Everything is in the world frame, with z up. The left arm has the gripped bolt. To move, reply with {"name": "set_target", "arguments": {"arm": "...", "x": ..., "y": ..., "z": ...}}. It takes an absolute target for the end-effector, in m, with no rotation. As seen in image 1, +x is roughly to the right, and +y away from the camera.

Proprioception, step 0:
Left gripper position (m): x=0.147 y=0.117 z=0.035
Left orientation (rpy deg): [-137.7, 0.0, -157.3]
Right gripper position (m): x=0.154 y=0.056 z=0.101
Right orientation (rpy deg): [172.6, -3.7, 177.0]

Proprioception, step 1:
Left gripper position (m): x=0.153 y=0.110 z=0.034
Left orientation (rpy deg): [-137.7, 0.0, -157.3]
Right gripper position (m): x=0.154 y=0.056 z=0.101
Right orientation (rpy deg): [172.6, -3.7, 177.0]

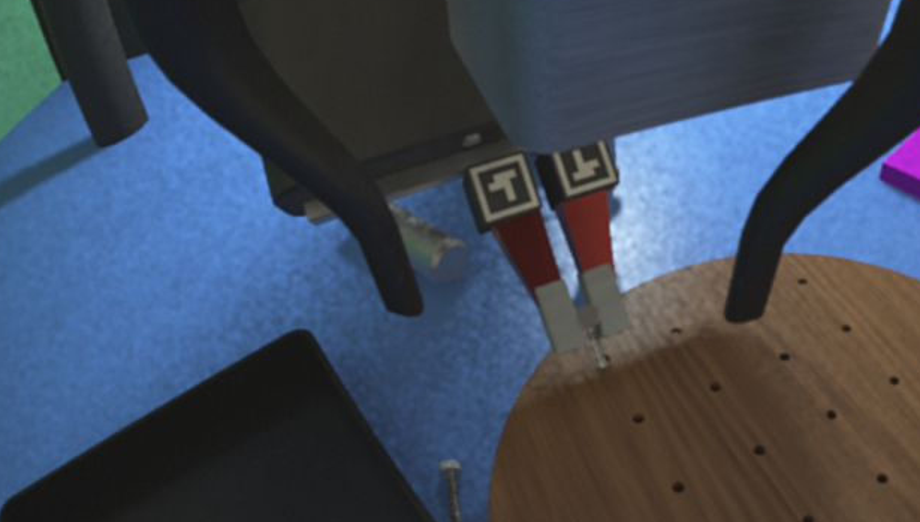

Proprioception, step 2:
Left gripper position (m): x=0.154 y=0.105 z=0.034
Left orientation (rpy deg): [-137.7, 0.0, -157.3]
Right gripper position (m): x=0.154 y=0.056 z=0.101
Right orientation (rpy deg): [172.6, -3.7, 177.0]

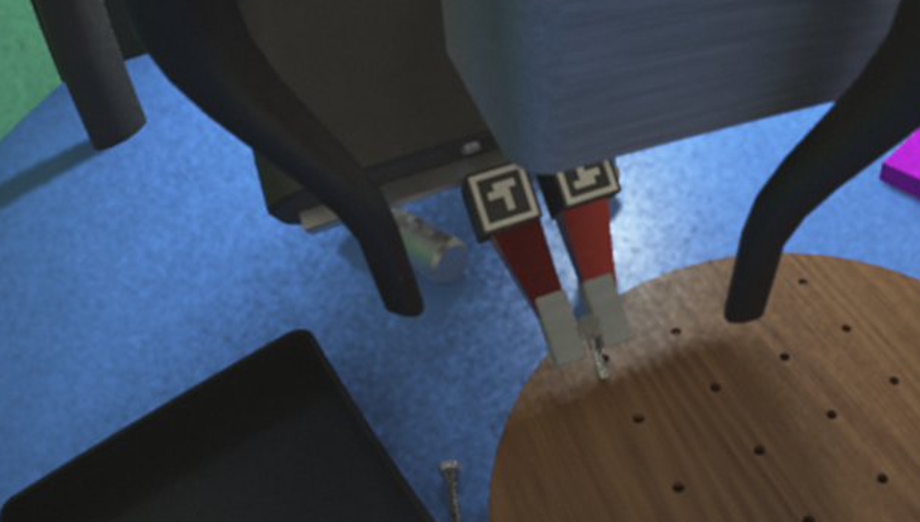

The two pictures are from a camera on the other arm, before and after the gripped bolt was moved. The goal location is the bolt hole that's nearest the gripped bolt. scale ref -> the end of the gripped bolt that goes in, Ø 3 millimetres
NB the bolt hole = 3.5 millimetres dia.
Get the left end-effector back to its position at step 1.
{"name": "set_target", "arguments": {"arm": "left", "x": 0.153, "y": 0.110, "z": 0.034}}
